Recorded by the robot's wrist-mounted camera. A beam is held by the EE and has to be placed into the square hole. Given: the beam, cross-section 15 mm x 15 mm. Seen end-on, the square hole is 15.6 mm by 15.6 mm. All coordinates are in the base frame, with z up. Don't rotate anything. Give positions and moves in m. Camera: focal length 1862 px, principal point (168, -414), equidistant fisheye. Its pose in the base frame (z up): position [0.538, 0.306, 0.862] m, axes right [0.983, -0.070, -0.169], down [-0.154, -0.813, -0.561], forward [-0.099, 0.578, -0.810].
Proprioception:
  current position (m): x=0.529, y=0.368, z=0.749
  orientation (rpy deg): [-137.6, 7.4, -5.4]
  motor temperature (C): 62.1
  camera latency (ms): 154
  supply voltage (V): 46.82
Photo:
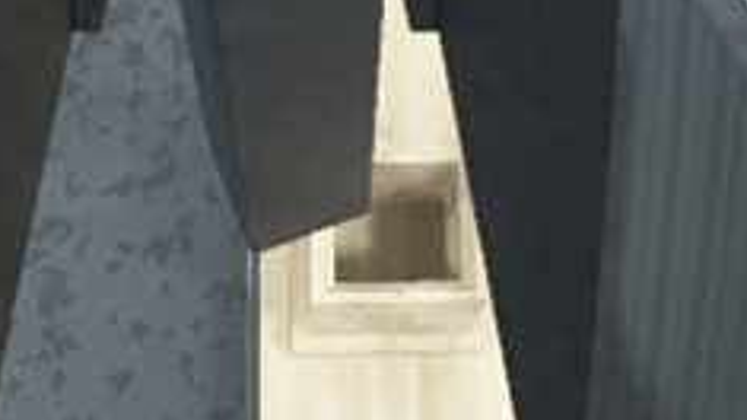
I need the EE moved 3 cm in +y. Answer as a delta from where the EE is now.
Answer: x=0.000, y=0.030, z=0.000

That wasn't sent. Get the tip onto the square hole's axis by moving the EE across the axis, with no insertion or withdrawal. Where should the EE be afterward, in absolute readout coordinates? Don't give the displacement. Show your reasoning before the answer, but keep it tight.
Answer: Now at x=0.529, y=0.368, z=0.749
Move by x=0.013, y=-0.003, z=-0.002
x: 0.529 + 0.013 = 0.542
y: 0.368 - 0.003 = 0.365
z: 0.749 - 0.002 = 0.747
=> x=0.542, y=0.365, z=0.747
